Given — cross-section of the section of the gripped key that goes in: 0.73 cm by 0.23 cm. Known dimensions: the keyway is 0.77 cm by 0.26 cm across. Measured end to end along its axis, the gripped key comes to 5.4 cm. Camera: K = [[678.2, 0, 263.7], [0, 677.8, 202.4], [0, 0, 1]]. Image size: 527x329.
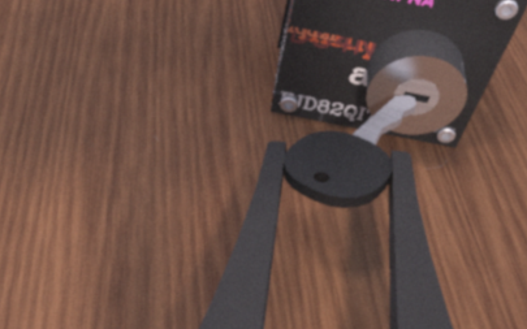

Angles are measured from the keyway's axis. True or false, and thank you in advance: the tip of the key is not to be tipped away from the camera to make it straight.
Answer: True
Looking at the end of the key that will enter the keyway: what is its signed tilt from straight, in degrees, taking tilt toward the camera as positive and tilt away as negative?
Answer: -14°
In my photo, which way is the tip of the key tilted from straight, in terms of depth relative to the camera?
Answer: Away from the camera
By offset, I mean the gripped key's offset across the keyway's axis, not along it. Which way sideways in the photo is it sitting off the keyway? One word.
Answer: left
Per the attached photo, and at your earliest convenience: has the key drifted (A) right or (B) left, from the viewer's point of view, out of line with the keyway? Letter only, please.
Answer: B
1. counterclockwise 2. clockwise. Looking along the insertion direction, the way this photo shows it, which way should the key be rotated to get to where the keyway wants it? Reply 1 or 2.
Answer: 2
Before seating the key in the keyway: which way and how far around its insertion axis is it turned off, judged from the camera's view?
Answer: counterclockwise 9°
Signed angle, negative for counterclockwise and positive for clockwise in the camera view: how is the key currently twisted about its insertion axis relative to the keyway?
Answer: -9°
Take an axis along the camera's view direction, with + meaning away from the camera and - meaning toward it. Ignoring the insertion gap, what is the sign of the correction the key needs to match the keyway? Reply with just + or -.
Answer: +
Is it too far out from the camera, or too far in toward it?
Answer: Too far in toward the camera, 3 mm.
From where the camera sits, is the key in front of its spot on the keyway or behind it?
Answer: in front
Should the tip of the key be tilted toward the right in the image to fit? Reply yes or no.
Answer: no
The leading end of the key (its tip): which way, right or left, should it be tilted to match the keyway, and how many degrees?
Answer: Left, 27°
